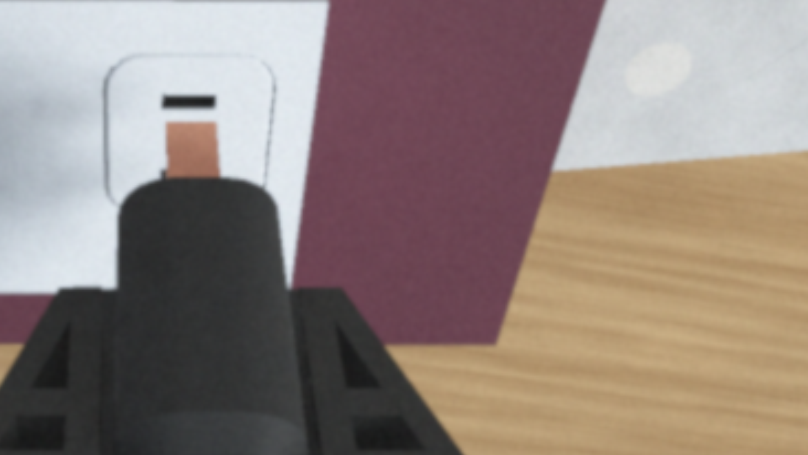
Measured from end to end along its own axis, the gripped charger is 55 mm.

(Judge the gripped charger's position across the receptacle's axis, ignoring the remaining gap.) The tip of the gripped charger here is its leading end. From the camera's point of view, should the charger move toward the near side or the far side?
Toward the far side.

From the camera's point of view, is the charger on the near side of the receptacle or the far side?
The near side.

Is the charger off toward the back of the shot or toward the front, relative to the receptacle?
Toward the front
